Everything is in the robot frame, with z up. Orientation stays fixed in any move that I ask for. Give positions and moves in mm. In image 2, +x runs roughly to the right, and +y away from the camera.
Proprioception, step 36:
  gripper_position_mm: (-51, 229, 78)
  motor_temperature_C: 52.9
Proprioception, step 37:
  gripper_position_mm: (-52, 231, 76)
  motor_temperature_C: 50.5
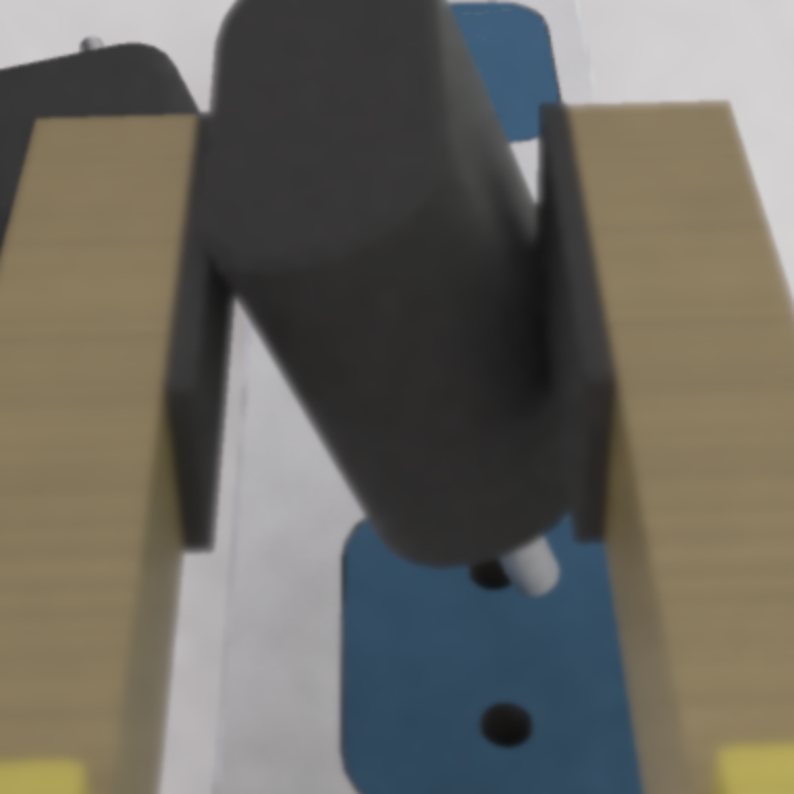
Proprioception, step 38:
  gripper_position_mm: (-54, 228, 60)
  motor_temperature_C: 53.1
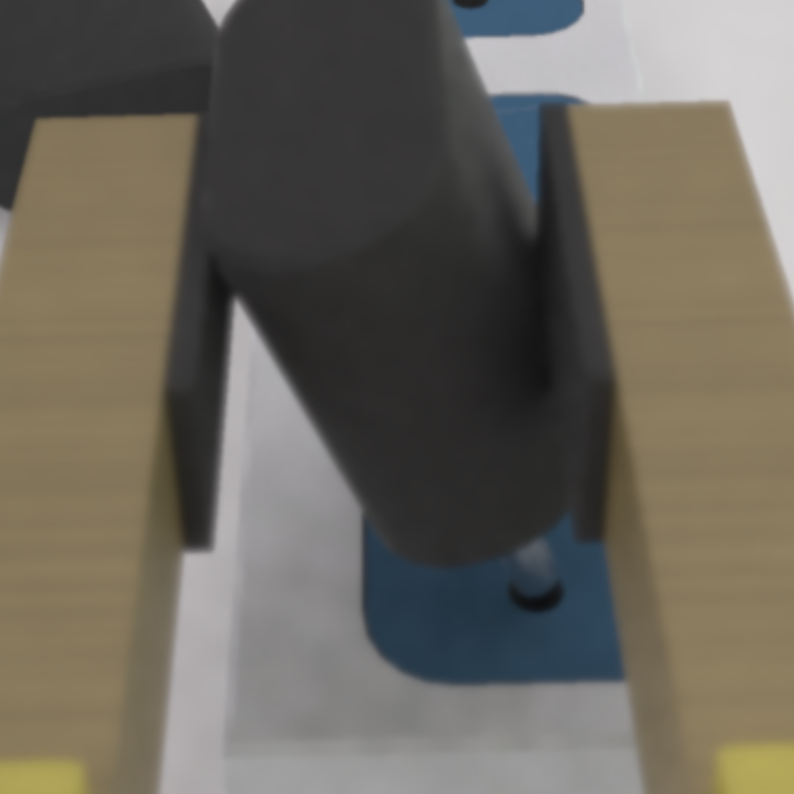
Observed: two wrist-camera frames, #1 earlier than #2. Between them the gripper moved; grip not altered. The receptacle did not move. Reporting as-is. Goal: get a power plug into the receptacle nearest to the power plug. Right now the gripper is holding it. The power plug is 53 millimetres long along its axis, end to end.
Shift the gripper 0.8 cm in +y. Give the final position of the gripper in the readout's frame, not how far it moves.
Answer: (-54, 236, 60)

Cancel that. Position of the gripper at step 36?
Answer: (-51, 229, 78)
